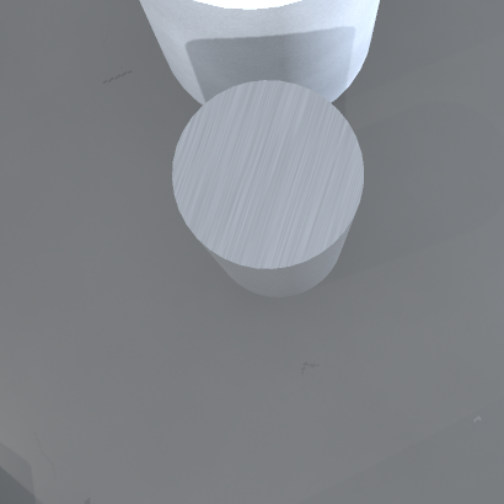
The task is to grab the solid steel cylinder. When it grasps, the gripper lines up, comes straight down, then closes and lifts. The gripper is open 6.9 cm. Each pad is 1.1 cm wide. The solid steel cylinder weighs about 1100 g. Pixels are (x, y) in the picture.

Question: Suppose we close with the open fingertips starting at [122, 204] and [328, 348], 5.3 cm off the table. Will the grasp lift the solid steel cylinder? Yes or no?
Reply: No
